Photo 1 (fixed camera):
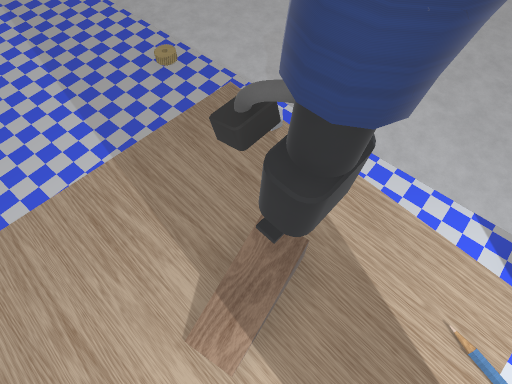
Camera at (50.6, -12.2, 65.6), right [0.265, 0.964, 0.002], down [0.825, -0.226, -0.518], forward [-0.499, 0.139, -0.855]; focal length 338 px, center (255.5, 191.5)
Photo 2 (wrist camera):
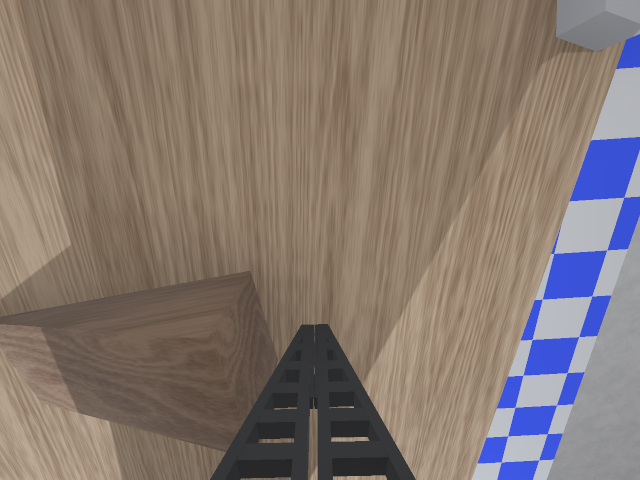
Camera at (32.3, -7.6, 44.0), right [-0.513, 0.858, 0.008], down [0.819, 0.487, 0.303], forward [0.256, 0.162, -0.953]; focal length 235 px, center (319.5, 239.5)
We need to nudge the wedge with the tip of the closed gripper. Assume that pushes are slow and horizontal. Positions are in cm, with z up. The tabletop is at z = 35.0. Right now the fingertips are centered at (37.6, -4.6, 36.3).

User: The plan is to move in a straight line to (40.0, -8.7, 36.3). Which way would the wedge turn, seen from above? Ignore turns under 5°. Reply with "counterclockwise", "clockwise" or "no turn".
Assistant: counterclockwise
